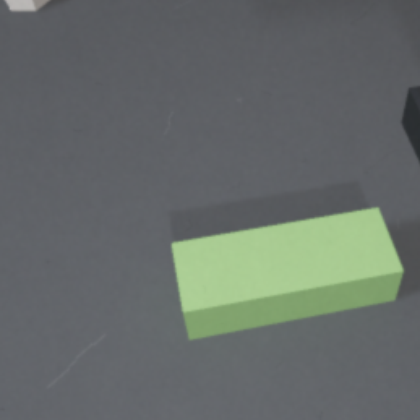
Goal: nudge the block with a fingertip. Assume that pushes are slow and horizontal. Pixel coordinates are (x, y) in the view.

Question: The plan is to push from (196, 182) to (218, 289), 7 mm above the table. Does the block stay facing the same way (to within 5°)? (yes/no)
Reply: no
